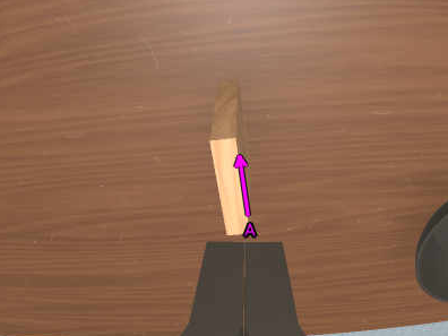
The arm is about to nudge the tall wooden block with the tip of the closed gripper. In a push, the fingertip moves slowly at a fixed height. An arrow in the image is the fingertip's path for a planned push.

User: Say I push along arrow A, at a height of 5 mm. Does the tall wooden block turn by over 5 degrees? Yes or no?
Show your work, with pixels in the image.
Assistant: The push goes from (248, 214) to (239, 156).
In the image, it goes mostly up.
The center of mass is at (233, 151). Projected to the push's height, it's at (234, 124).
The push's line passes through the center of mass.
Pushing up, through the center of mass, slides it with almost no turn.
Answer: No
